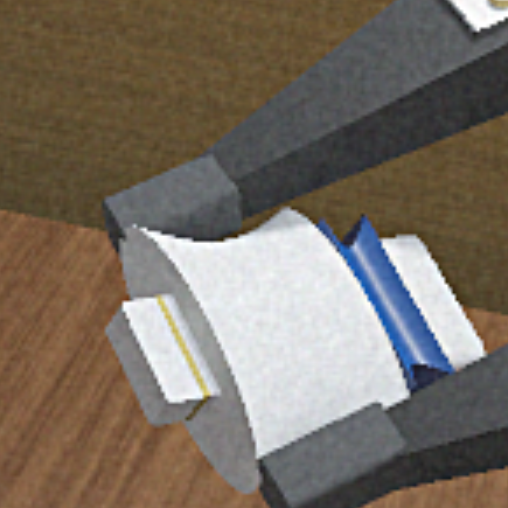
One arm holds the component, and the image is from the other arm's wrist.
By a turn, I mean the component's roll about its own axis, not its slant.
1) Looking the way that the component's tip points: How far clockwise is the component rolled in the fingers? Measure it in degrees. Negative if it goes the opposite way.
-8
